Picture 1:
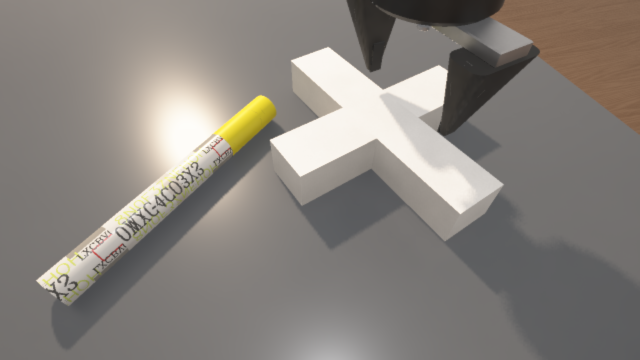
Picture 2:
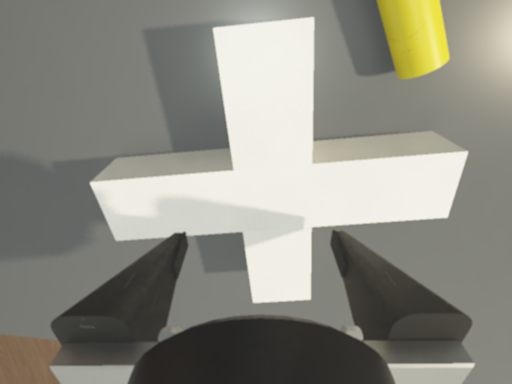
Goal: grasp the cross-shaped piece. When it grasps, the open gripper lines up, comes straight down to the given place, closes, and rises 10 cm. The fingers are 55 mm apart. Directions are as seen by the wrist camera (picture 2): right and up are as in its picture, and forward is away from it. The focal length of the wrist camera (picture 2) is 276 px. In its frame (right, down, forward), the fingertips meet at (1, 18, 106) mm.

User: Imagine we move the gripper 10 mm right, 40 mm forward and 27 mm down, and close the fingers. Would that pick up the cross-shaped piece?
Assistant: Yes.

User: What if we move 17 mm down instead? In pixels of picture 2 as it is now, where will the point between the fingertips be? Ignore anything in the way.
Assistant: (259, 283)

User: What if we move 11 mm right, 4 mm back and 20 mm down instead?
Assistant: (289, 295)

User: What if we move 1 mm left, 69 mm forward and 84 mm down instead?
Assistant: (256, 352)

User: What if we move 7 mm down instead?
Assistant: (259, 256)
